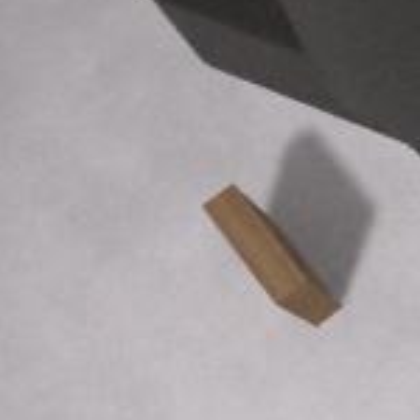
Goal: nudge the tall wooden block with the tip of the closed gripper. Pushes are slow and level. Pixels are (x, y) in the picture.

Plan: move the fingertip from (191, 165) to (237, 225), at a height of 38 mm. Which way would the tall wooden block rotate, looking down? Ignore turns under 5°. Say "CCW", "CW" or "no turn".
no turn
